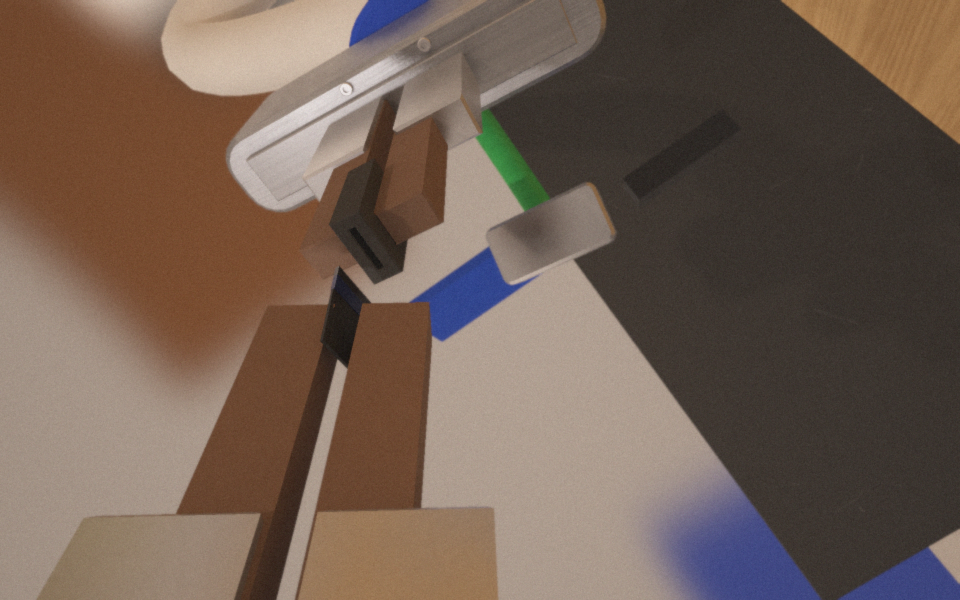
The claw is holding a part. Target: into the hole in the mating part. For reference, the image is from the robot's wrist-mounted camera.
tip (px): [353, 285]
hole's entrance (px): [366, 249]
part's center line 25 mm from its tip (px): [344, 348]
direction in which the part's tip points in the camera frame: [-0.10, -0.50, 0.86]
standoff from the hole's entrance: 8.5 mm
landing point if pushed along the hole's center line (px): [358, 265]
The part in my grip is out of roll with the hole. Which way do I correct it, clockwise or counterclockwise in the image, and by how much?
Clockwise, by 4°.
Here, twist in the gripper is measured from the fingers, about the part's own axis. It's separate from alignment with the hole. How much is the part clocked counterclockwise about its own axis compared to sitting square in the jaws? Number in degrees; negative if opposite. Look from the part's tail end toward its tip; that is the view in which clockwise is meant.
31
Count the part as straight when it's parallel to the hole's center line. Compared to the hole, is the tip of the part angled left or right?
Left.
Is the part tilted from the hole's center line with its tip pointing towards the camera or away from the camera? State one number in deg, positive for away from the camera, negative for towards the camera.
7
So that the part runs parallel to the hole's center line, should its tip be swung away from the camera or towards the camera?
towards
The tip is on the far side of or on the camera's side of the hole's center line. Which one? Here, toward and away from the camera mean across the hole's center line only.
far side
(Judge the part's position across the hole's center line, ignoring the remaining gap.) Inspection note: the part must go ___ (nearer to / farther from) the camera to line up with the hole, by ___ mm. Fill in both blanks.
Nearer to, 5.0 mm
